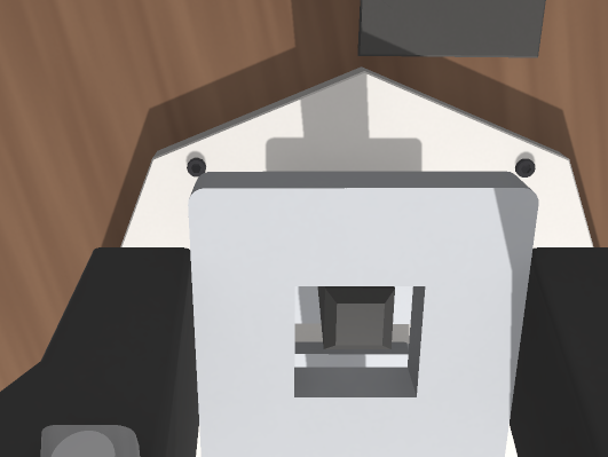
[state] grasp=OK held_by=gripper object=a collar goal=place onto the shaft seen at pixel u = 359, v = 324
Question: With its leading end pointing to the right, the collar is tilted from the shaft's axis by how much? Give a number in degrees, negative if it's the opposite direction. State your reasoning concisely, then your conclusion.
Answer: Leading end at (352, 316)
10 mm back along its center line: (361, 364)
If it were straight, that would be at (361, 365)
The difference has a component of 0.5 px to the right
At about 10.41 px/mm, that's 0.5 / 10.41 = 0.0 mm
Its tail end leans asin(0.0 / 10) = 0° that way
Answer: 0
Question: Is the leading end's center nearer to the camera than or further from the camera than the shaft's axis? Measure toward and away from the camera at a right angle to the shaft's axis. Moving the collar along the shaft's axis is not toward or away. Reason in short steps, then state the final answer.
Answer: Leading end at (352, 316), shaft at (359, 324)
Gap along the axis ≈ 41.8 mm
Pushed straight on, it lands at (330, 197)
Its miss has a component of 130.9 px nearer to the camera
Scale that way ≈ 5.36 px/mm
Offset = 130.9 / 5.36 = 24.4 mm
Answer: nearer
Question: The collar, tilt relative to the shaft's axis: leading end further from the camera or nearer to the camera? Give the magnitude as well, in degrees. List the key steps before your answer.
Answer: Leading end at (352, 316)
10 mm back along its center line: (361, 364)
If it were straight, that would be at (361, 365)
The difference has a component of 0.2 px nearer to the camera
At about 8.97 px/mm, that's 0.2 / 8.97 = 0.0 mm
Its tail end leans asin(0.0 / 10) = 0° that way
Answer: 0°
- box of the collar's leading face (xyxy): [194, 170, 520, 441]
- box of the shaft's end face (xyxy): [335, 303, 384, 345]
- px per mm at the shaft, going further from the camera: 5.0
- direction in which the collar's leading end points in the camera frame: [0.00, -0.36, 0.93]
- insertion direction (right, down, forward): [0.00, -0.36, 0.93]
